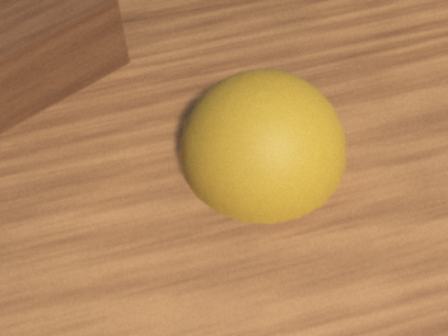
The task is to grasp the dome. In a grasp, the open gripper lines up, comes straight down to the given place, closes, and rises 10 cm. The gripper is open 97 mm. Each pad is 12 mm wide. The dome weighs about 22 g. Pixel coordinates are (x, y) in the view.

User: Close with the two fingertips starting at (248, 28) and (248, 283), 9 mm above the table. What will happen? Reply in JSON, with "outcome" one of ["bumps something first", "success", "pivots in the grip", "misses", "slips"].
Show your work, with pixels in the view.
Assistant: Way in: clear.
The fingers overlap it by 17 mm from their tips.
Width at the pads: 48 mm
Once gripped, the pads press on it about 20° from head-on.
Weight: about 22 g
Center of mass: (263, 133), 4 mm horizontally from the middle of where it's gripped
The pads can hold that.
Answer: {"outcome": "success"}
